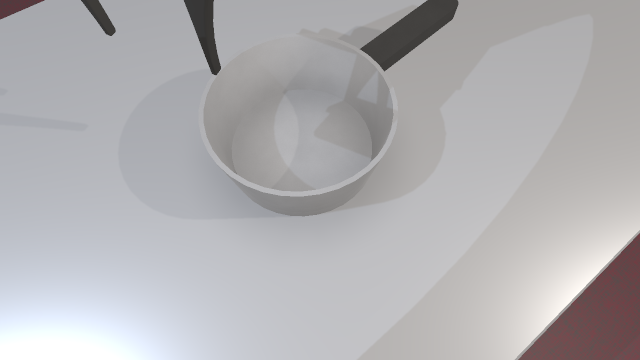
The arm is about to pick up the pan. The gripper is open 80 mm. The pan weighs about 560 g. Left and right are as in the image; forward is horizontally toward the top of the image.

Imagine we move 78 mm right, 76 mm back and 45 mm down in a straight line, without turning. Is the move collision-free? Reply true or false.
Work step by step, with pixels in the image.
Path of the gripper's tip: [162, 51] to [281, 185]
Height above the table: 91 mm to 46 mm
After 88 mm, a finger hits the pan at [202, 128].
Answer: false
